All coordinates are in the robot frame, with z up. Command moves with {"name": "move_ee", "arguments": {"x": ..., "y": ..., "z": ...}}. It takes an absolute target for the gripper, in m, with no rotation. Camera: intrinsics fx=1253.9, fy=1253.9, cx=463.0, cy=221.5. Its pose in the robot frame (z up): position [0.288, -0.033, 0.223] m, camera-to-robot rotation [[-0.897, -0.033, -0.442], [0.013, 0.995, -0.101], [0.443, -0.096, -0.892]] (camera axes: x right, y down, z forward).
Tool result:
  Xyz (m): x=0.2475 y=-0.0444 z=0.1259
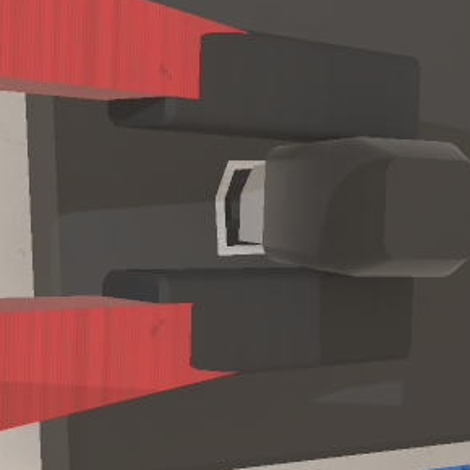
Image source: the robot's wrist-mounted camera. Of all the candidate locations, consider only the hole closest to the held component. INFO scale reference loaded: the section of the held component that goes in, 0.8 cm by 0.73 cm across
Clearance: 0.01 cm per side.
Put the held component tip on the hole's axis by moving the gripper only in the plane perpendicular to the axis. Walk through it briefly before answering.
Now at x=0.2475 y=-0.0444 z=0.1259
Move by x=0.0009 y=0.0001 z=0.0000
x: 0.2475 + 0.0009 = 0.2484
y: -0.0444 + 0.0001 = -0.0443
z: 0.1259 + 0.0000 = 0.1259
=> {"name": "move_ee", "arguments": {"x": 0.2484, "y": -0.0443, "z": 0.1259}}

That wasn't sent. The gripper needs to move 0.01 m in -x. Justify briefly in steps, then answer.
Now at x=0.2475 y=-0.0444 z=0.1259
Move by x=-0.0100 y=0.0000 z=0.0000
x: 0.2475 - 0.0100 = 0.2375
y: -0.0444 + 0.0000 = -0.0444
z: 0.1259 + 0.0000 = 0.1259
=> {"name": "move_ee", "arguments": {"x": 0.2375, "y": -0.0444, "z": 0.1259}}
